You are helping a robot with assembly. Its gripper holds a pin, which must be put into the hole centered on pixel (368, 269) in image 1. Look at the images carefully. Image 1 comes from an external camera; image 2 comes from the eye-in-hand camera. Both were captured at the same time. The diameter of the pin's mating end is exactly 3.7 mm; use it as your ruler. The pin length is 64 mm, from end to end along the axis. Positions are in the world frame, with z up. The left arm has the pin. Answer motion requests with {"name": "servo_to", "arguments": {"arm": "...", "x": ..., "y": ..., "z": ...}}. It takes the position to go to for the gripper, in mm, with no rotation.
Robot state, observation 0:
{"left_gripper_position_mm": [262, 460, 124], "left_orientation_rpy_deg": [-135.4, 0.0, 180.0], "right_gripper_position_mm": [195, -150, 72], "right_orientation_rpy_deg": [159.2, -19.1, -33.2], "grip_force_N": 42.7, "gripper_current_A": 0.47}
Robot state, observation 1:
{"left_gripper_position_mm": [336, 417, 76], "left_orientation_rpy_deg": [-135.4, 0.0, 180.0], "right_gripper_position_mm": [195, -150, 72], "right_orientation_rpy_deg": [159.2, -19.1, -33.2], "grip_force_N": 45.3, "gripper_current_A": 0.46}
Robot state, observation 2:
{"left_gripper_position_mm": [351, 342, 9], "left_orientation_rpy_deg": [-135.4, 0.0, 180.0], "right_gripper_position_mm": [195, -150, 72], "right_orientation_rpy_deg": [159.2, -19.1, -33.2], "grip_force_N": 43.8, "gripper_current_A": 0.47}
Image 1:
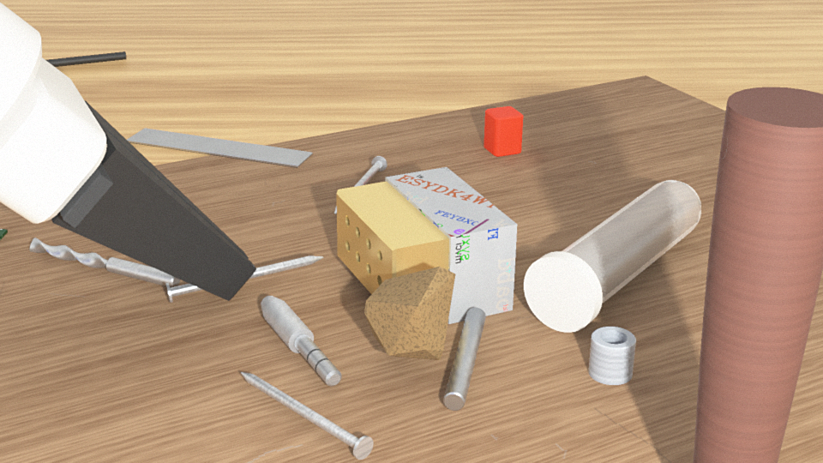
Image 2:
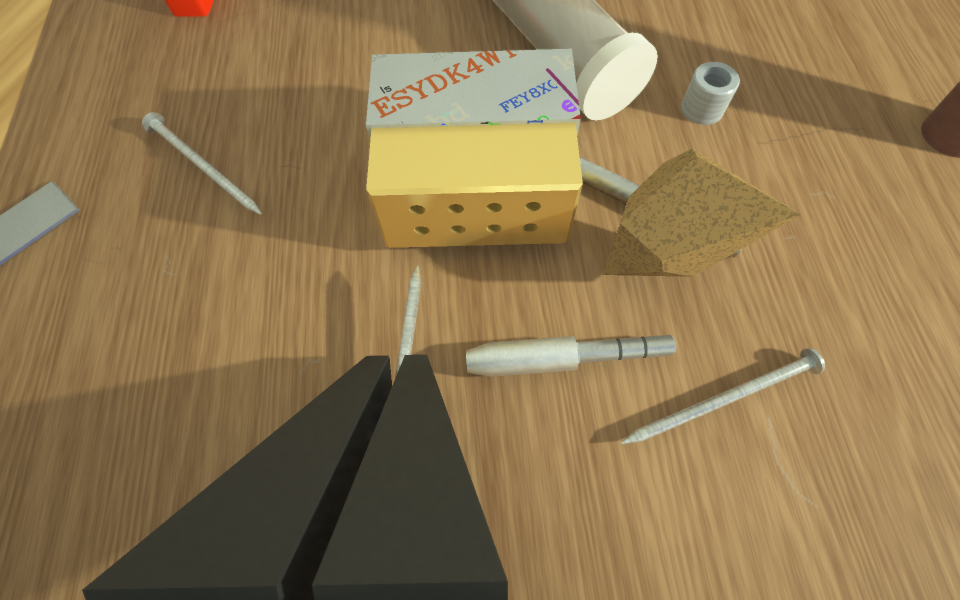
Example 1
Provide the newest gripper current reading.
0.47 A
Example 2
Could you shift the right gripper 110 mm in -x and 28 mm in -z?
{"name": "servo_to", "arguments": {"arm": "right", "x": 85, "y": -150, "z": 44}}
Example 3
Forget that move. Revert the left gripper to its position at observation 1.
{"name": "servo_to", "arguments": {"arm": "left", "x": 336, "y": 417, "z": 76}}
